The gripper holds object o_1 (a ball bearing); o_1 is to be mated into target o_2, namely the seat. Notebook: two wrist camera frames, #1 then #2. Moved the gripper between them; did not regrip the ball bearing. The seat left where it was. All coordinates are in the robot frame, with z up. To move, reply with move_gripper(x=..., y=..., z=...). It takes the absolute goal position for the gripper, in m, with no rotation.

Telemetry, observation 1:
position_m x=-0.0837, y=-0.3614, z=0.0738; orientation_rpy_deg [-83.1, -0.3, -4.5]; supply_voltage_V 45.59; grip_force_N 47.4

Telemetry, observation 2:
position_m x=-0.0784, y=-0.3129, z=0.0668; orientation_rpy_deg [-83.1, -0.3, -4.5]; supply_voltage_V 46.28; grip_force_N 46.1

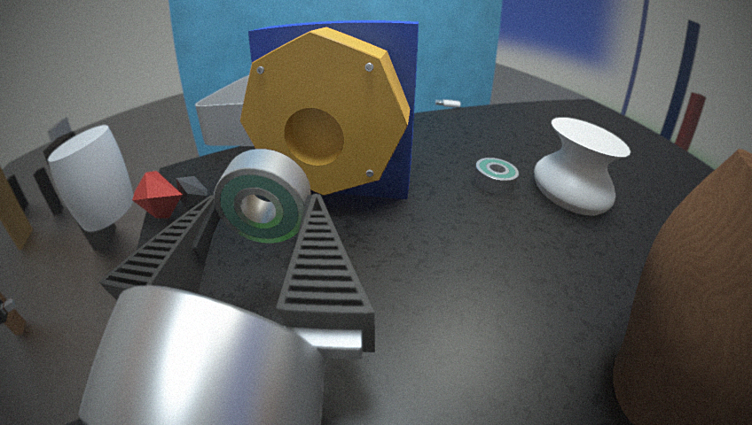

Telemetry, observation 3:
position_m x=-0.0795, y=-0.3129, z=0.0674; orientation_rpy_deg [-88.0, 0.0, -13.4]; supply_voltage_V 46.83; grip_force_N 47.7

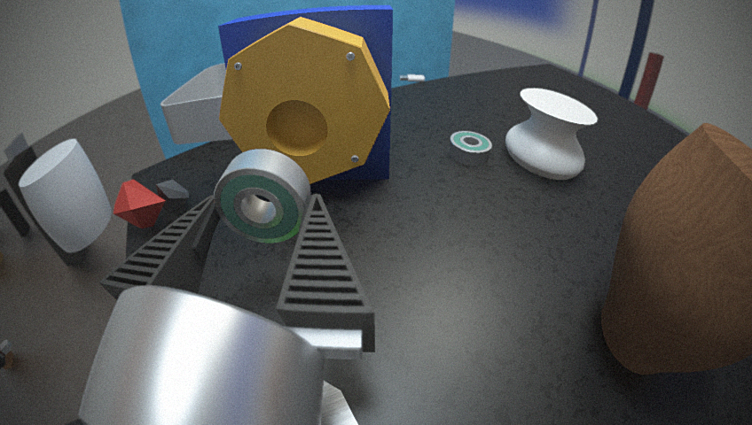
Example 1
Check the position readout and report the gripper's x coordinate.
-0.0795 m
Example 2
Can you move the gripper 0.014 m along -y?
move_gripper(x=-0.0795, y=-0.3269, z=0.0674)
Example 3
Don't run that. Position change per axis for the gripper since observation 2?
x=-0.0011, y=0.0000, z=0.0006
